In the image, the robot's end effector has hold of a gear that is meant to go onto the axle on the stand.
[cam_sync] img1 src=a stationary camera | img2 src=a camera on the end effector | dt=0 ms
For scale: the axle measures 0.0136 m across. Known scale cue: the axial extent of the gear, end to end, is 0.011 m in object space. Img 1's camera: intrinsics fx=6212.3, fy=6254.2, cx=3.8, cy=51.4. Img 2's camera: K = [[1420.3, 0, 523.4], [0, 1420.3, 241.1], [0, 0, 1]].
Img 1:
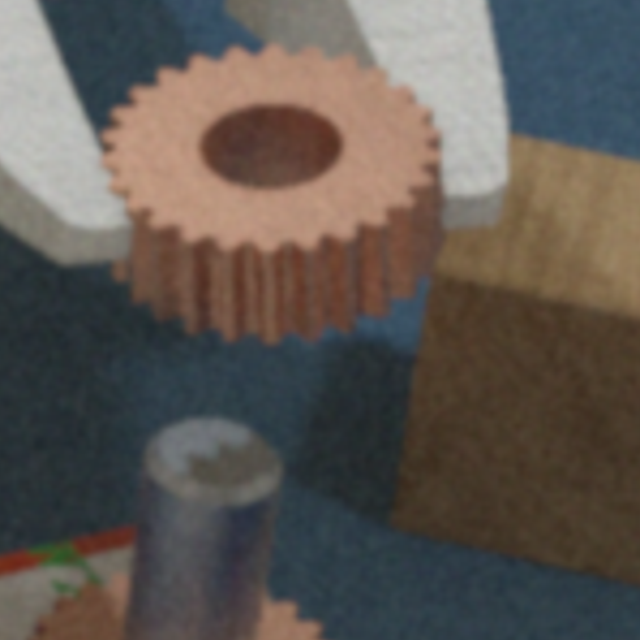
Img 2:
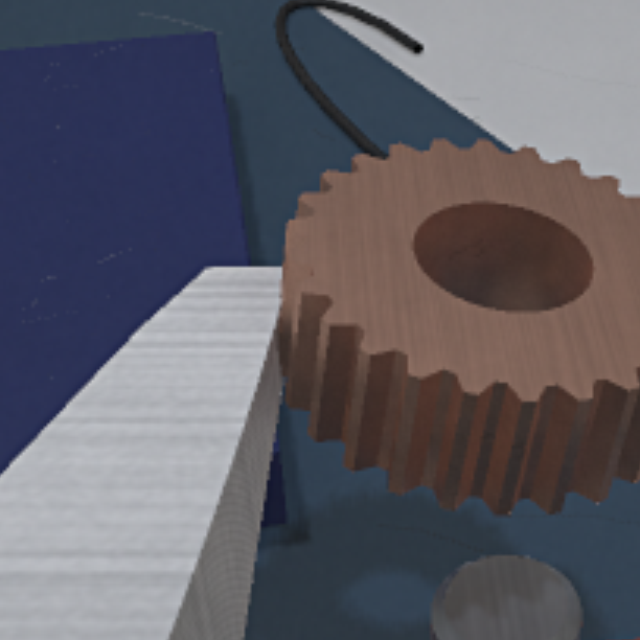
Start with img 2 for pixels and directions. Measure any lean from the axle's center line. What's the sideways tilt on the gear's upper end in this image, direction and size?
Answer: Right, 8.7°
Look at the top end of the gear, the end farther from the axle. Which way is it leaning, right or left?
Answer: Right
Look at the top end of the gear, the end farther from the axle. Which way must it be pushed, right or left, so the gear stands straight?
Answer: Left
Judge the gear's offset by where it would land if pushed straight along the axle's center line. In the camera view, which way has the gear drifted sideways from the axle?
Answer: To the left
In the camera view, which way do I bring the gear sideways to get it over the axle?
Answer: To the right
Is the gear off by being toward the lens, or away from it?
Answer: Away from the lens, 1.6 mm.
